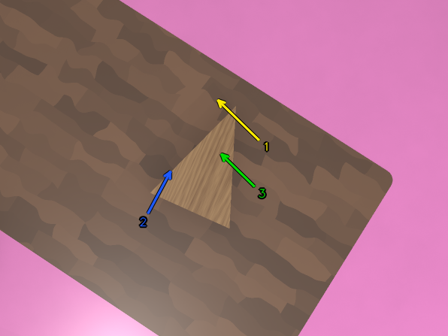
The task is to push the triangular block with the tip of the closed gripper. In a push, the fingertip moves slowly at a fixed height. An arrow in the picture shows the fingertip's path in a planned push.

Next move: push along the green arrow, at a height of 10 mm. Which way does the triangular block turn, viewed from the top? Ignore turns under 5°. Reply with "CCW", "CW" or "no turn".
CCW
